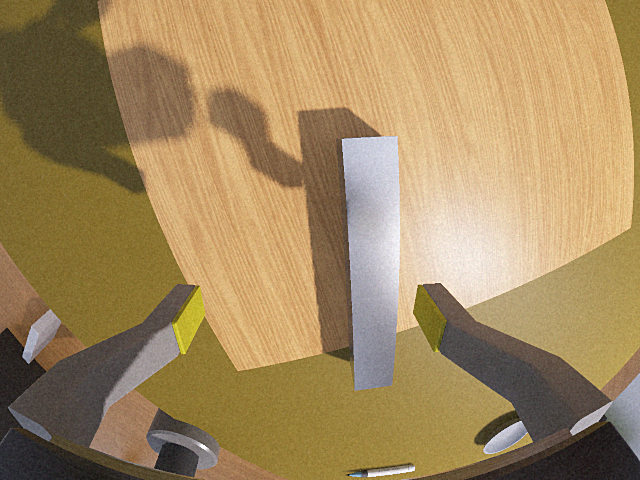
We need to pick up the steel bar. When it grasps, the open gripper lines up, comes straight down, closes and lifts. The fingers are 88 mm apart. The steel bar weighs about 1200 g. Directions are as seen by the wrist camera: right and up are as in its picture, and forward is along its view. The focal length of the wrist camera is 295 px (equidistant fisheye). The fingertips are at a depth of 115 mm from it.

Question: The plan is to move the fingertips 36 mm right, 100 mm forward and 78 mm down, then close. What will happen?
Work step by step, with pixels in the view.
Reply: Open fingertips: (303, 372) and (412, 366)
Their height above the table: 14 mm
Way in: clear.
The fingers overlap it by 18 mm from their tips.
Width at the pads: 28 mm
Once gripped, the pads press on it head-on.
Weight: about 1200 g
Center of mass: (370, 278), 84 mm horizontally from the middle of where it's gripped
That's more twist than the pads can resist.
Answer: It swings in the fingers, since they grip too far from its center of mass.
